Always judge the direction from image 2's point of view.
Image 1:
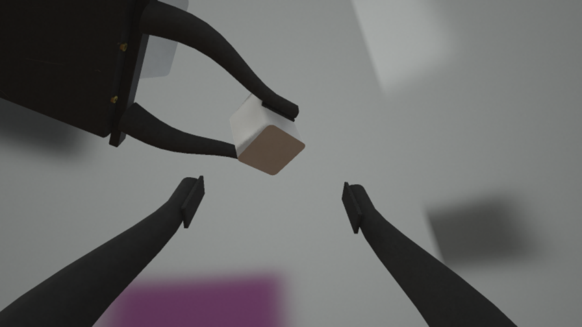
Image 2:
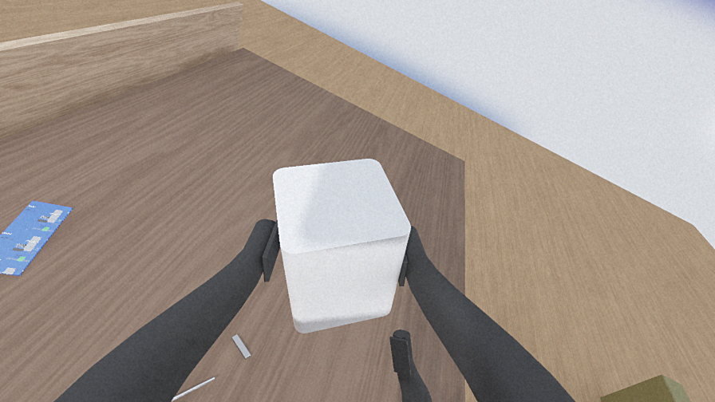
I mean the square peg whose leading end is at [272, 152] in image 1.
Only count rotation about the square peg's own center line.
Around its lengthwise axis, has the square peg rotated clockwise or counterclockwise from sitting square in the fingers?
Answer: Counterclockwise
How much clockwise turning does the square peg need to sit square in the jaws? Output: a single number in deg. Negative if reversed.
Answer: 13.8
